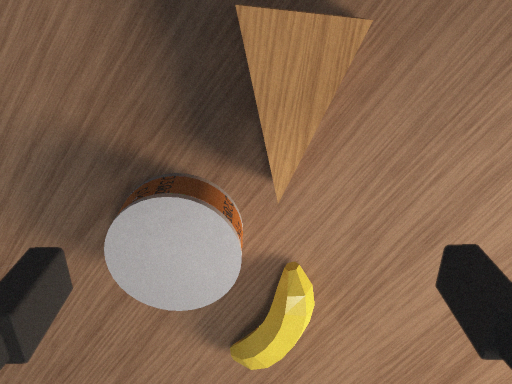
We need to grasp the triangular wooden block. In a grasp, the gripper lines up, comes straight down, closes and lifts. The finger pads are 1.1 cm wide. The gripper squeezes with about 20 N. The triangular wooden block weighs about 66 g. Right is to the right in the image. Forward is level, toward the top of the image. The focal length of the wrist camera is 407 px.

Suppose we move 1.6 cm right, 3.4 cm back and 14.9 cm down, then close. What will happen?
It's held firmly, and lifts cleanly.
